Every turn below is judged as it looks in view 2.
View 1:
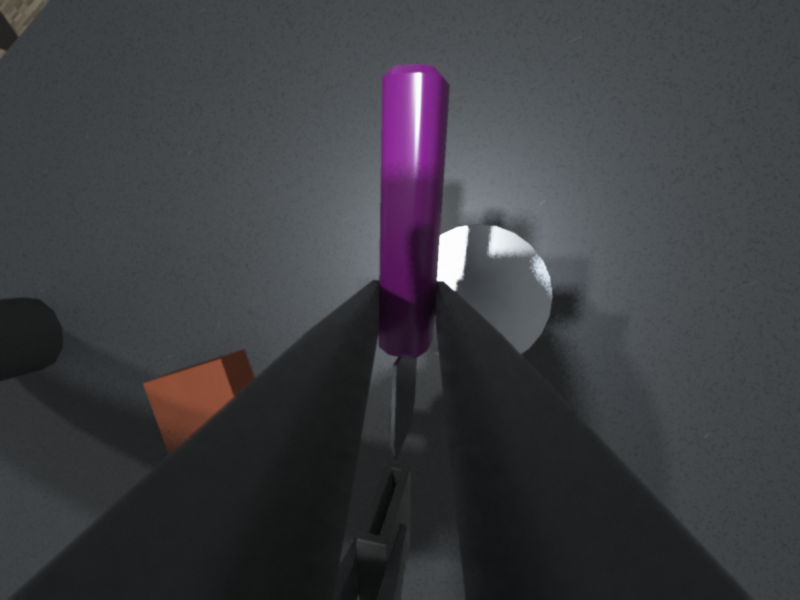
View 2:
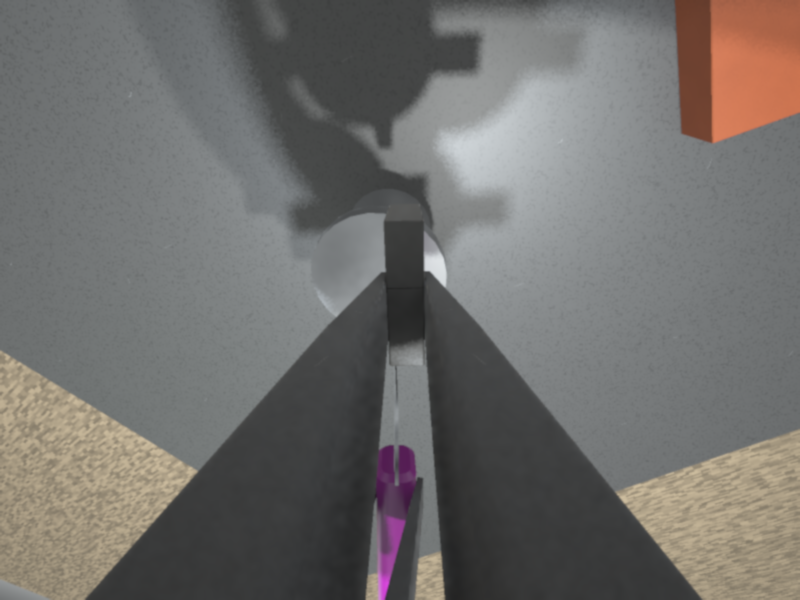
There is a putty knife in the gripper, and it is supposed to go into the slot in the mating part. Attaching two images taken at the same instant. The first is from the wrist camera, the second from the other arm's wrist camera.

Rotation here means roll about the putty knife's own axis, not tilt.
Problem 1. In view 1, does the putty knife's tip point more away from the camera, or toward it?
Away
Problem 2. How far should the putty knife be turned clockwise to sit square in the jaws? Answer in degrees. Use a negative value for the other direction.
14.3
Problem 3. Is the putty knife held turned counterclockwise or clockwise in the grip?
Counterclockwise
